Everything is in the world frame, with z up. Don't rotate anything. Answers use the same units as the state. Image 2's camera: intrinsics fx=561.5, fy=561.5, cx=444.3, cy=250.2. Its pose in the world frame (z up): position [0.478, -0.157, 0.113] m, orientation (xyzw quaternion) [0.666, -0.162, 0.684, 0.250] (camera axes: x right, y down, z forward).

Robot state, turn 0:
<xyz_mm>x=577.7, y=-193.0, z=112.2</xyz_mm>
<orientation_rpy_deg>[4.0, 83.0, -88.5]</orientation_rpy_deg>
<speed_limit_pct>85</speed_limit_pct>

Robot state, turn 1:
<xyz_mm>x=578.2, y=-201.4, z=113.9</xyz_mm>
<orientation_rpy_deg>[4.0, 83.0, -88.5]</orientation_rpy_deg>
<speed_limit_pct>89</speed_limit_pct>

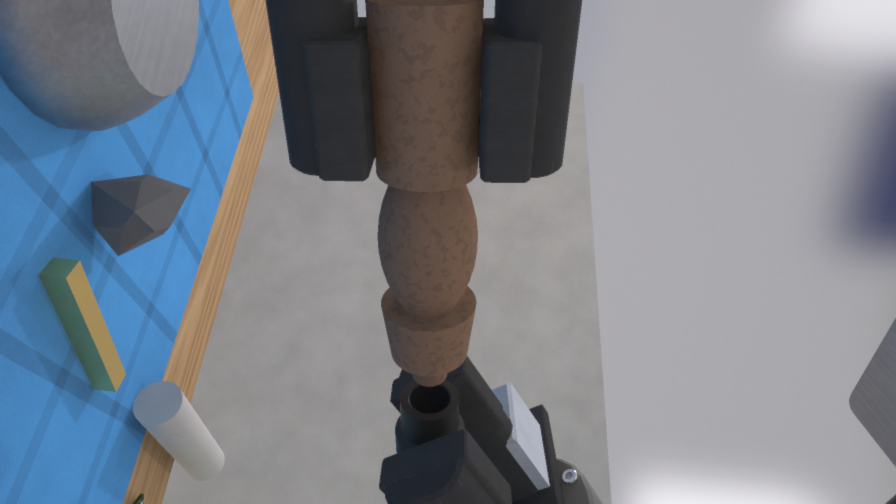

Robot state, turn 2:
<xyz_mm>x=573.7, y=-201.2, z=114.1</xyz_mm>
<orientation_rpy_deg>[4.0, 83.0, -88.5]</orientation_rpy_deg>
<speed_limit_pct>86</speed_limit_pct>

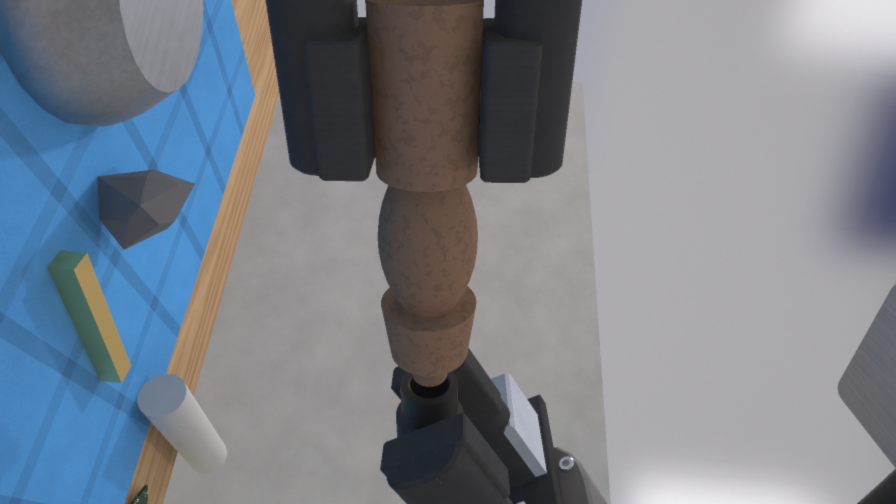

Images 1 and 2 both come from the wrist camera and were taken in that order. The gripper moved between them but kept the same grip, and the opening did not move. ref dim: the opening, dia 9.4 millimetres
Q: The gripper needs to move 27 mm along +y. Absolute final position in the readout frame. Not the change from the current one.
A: x=573.7, y=-174.2, z=114.1
